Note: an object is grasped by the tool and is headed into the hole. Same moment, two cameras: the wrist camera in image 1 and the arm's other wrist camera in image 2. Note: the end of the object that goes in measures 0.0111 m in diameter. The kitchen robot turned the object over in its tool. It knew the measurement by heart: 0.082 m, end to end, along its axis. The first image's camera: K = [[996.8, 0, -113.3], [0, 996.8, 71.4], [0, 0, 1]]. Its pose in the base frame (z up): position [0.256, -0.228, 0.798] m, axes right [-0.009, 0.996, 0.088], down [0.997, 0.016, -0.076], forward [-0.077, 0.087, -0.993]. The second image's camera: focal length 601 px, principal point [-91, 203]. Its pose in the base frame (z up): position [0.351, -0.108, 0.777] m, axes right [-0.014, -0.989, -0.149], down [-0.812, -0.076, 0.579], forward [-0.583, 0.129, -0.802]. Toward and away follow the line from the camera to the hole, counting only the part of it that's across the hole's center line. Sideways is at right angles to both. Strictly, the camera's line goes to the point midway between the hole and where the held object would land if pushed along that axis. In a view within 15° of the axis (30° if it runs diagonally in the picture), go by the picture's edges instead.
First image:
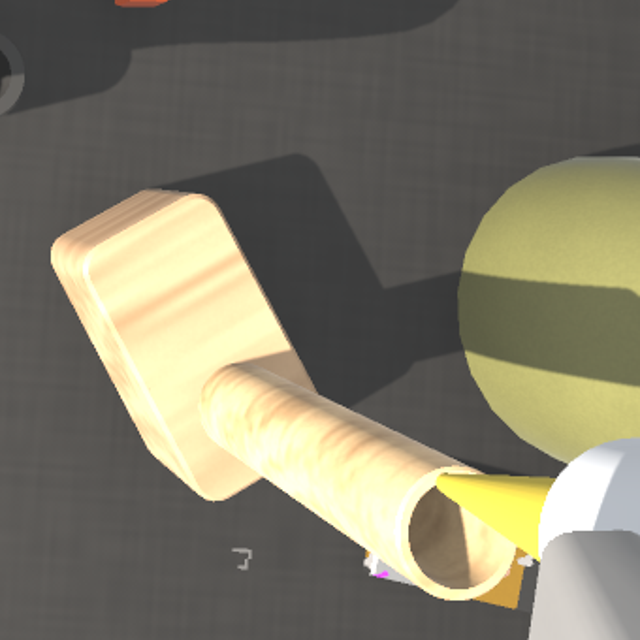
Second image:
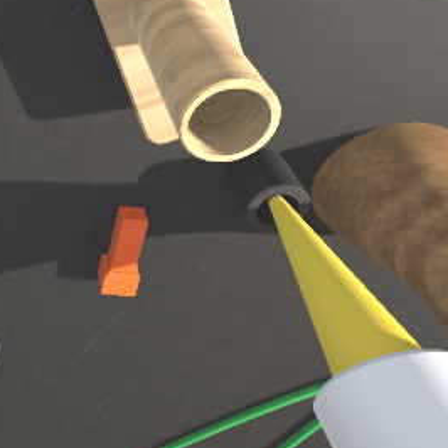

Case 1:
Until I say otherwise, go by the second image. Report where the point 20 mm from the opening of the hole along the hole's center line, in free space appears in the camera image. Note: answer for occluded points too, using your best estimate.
[267, 189]

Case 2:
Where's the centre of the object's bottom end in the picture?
[275, 201]

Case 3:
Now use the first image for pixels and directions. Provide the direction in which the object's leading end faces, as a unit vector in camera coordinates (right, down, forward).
[0.05, 0.23, 0.97]

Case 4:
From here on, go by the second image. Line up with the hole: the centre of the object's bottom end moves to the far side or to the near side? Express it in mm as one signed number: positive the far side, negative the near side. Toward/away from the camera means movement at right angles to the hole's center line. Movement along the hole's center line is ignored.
-11.7

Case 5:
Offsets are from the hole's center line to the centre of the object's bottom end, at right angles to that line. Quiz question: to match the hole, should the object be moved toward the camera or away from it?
Toward it

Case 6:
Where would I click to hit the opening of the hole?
[228, 123]

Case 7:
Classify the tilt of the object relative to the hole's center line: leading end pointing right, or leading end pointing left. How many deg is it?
1° left

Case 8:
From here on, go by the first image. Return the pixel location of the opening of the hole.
[458, 534]

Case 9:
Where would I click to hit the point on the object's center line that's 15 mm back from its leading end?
[522, 510]

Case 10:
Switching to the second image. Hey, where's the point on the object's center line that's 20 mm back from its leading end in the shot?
[337, 300]

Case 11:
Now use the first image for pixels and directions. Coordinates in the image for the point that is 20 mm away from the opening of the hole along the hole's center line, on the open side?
[588, 610]

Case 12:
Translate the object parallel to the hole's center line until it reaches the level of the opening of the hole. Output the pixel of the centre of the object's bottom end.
[398, 458]

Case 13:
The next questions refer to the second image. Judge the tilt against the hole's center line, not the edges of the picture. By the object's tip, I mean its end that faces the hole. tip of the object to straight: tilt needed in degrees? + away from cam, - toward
+12°

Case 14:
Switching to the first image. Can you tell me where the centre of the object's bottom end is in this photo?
[446, 483]

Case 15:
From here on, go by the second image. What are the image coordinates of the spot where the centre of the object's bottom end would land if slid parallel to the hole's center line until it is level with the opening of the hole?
[258, 171]

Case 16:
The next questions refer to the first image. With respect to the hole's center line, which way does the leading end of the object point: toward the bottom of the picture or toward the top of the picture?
Down

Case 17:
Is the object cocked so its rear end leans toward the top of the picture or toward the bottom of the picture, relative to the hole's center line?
Up
